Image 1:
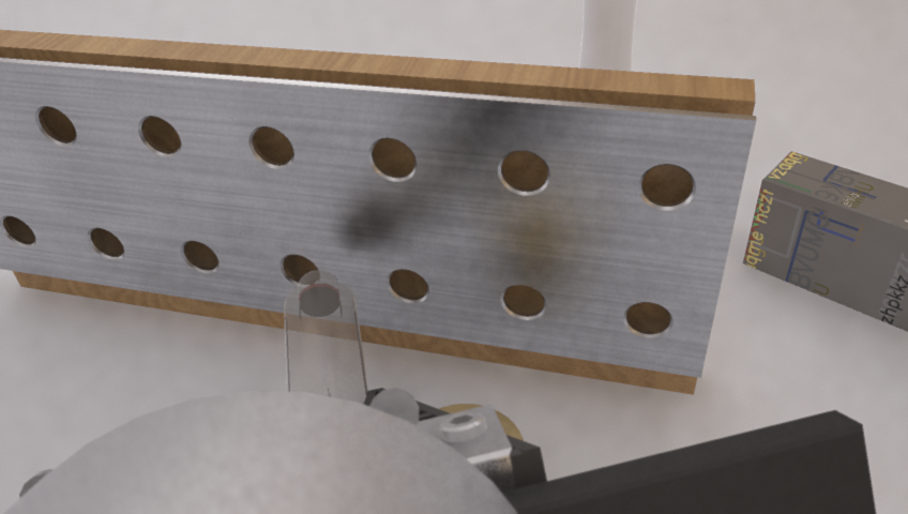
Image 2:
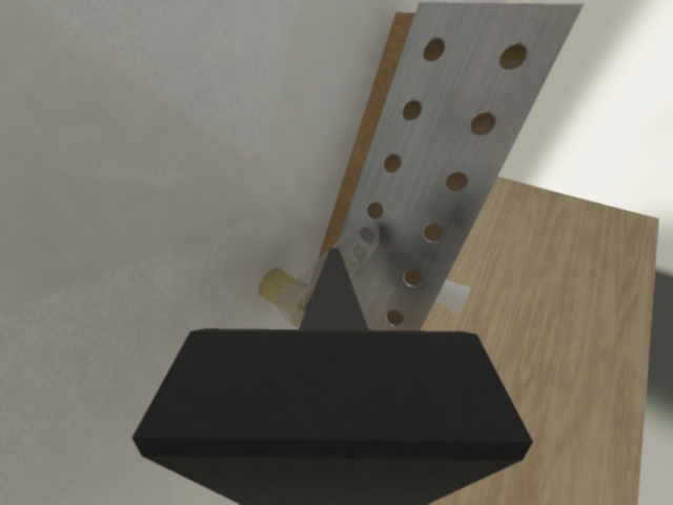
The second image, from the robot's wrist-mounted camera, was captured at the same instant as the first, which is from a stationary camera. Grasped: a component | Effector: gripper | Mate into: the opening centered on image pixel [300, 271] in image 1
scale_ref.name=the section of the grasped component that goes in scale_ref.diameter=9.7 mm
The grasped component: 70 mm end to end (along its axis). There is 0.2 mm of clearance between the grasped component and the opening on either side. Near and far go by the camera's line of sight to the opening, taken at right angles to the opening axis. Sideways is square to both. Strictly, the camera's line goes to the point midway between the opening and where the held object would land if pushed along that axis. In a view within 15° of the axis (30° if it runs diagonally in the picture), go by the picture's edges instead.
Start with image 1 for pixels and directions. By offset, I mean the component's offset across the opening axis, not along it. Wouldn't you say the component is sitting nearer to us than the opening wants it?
Yes

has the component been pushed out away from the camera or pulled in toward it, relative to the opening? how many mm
pulled in toward the camera, 10.5 mm

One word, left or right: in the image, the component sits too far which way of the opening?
right

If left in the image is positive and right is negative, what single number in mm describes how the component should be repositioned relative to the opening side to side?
+5.5 mm

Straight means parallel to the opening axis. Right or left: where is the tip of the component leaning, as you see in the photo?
left

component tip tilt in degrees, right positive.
-23

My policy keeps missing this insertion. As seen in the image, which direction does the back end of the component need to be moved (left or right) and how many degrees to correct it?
Left, 23 degrees
